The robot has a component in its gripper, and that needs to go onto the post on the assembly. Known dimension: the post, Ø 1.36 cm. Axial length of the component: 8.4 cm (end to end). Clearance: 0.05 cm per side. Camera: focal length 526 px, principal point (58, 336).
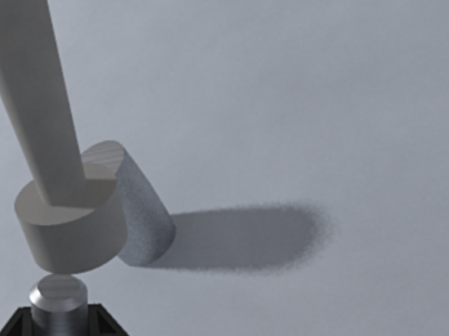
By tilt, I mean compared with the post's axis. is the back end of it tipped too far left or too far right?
left
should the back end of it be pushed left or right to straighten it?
right
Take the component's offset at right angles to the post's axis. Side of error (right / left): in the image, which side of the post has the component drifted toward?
Right
